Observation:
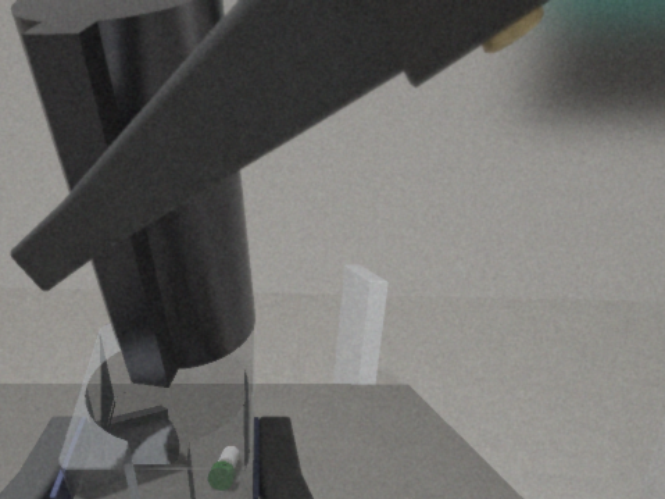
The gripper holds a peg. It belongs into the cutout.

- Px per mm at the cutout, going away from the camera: 2.3
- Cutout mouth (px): (167, 386)

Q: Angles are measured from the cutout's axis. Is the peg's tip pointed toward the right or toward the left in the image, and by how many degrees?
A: Toward the right, 4.9°

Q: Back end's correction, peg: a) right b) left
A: a
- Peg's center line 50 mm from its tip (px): (149, 149)

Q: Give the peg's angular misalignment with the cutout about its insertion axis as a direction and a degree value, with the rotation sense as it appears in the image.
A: clockwise 15.4 deg

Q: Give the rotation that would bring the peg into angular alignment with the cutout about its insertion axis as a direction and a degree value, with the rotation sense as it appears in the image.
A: anticlockwise 15.4 deg
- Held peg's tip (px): (185, 322)
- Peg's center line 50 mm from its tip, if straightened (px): (167, 145)

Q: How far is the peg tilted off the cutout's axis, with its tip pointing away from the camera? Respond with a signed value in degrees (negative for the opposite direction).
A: 1.3

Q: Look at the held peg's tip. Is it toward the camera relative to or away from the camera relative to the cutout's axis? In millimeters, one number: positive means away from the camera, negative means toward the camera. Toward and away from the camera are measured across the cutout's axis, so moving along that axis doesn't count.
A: 14.3

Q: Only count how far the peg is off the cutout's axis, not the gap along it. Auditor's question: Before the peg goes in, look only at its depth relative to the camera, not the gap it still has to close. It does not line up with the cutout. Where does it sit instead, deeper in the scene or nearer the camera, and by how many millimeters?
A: Deeper in the scene, 14.3 mm

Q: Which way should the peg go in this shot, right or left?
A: It should go left.

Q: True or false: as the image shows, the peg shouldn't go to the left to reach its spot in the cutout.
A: False
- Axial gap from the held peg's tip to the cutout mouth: 11.4 mm
